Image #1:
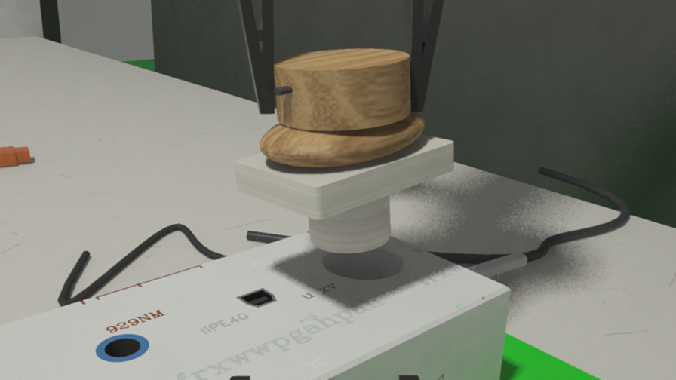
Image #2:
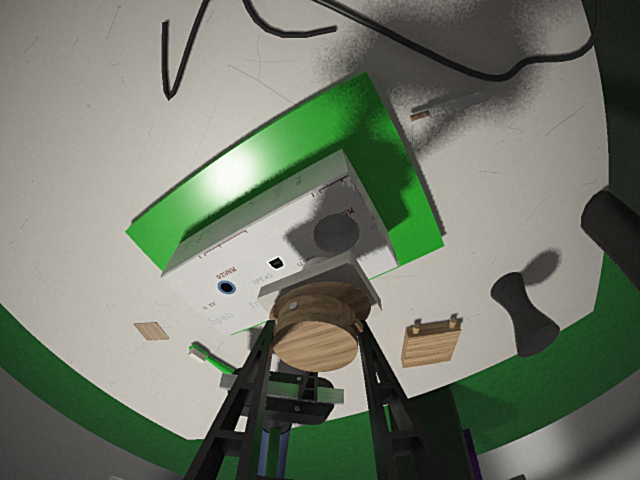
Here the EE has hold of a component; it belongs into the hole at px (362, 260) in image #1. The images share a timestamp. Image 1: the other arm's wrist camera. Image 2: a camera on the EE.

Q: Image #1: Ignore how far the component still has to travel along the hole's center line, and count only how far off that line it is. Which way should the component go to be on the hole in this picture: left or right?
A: right
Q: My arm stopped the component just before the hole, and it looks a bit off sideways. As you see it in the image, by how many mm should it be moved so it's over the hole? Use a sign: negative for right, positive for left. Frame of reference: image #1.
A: -4.6 mm
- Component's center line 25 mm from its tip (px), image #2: (319,301)
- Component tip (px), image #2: (322,273)
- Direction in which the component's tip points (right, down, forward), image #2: [0.07, -0.54, 0.84]
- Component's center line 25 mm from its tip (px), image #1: (346,163)
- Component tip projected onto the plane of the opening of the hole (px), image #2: (322,256)
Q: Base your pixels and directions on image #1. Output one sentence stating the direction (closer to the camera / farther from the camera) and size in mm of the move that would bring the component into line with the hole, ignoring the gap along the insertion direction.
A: Move it 18.8 mm farther from the camera.
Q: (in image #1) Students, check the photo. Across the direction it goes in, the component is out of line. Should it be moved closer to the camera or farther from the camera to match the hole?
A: Farther
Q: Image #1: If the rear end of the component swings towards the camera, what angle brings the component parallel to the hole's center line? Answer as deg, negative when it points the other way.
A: 0
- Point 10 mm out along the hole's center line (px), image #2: (337,243)
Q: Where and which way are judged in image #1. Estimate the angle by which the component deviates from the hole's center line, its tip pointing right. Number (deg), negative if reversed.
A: 5
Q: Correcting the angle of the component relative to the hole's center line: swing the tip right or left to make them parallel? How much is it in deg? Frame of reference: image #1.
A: 5° left
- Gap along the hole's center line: 16.8 mm
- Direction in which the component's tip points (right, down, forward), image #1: [0.06, 0.94, 0.33]
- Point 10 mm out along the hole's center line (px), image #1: (364,234)
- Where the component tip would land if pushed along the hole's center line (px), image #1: (348,283)
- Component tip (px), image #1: (350,237)
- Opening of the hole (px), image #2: (336,234)
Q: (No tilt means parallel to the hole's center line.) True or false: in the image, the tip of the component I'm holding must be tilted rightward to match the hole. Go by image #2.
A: False
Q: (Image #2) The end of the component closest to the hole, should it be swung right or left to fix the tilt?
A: It should be swung left.
